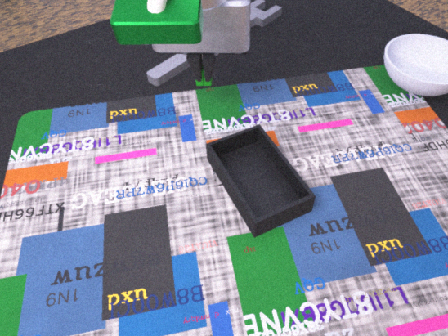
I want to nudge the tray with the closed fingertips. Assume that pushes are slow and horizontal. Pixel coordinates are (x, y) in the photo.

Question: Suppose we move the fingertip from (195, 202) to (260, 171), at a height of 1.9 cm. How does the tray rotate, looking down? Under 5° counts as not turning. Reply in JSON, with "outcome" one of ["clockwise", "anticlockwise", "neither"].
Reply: {"outcome": "neither"}
